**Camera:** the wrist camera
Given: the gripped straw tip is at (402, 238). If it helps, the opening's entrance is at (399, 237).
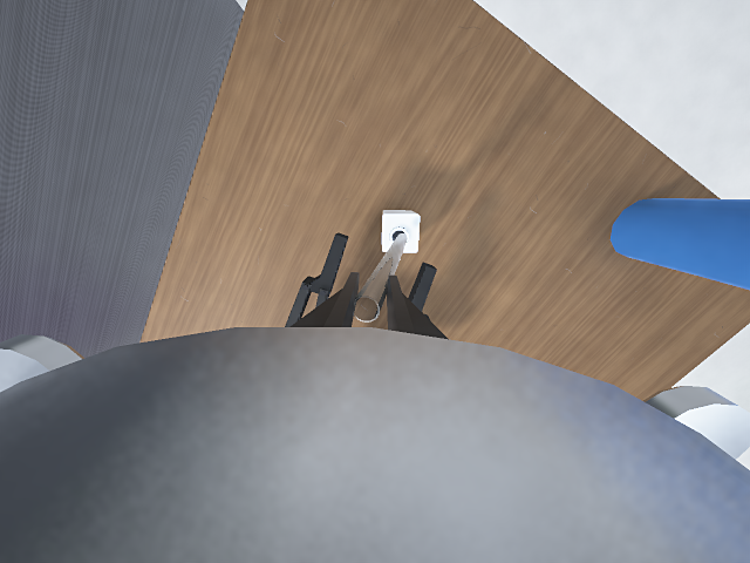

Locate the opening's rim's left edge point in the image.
(392, 237)
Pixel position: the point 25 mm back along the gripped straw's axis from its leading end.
(399, 243)
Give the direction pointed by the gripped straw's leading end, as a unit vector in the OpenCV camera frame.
[0.18, -0.31, 0.93]
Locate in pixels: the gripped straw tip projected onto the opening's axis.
(400, 239)
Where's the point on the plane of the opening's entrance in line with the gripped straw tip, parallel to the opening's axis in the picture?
(401, 236)
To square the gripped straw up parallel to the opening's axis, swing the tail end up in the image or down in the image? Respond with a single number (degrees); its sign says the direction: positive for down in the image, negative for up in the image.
1
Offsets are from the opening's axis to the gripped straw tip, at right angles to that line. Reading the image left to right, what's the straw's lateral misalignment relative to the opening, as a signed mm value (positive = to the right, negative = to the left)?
+2 mm
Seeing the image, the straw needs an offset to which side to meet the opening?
The left
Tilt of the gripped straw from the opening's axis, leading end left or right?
Right
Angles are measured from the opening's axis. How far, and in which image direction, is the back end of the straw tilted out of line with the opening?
9° to the left
